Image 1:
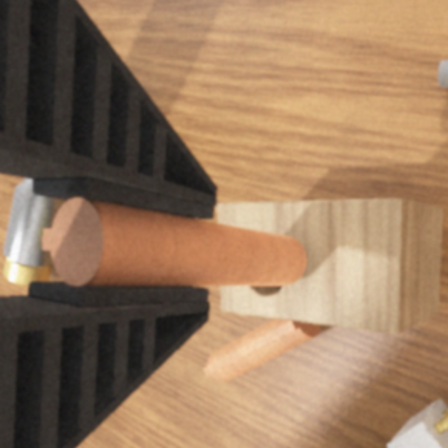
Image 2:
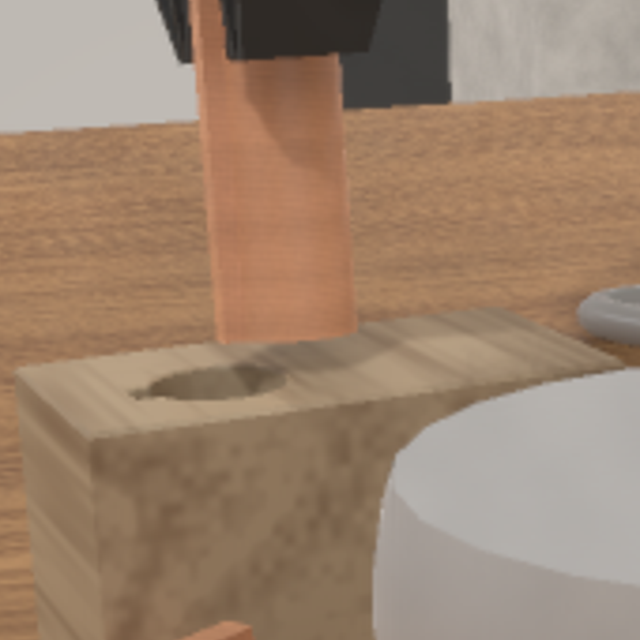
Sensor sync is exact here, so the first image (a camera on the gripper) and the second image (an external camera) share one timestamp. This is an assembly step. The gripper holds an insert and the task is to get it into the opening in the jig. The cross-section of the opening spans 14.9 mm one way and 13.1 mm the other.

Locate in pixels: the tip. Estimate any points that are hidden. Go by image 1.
(285, 260)

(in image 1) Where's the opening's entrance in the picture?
(264, 270)

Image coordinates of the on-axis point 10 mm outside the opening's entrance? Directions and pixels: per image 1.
(233, 273)

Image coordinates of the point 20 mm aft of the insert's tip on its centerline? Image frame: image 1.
(217, 254)

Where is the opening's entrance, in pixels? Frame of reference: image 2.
(218, 382)

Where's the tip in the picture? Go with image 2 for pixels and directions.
(297, 334)

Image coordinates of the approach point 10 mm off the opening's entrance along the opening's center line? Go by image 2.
(211, 276)

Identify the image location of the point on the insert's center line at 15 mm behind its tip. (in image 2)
(285, 175)

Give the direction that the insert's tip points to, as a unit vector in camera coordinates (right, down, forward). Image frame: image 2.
[0.07, 0.97, 0.22]

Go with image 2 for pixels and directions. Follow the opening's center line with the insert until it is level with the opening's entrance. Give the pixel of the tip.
(299, 363)

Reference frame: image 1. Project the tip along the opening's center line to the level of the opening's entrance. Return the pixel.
(293, 260)

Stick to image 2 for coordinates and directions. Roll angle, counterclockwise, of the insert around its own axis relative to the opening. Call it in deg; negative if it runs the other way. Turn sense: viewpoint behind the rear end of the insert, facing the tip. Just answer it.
-2

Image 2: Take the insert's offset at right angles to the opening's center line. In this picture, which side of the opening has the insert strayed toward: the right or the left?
It has strayed toward the right.

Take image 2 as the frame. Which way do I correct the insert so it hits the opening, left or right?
left

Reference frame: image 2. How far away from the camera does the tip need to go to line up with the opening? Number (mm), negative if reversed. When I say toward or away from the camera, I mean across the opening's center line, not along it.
-5.6

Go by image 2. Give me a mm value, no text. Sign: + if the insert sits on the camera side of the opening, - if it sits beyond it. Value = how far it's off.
-5.6

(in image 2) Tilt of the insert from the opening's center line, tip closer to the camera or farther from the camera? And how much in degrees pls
6° closer

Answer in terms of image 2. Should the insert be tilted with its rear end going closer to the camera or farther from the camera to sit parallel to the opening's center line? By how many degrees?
6° closer
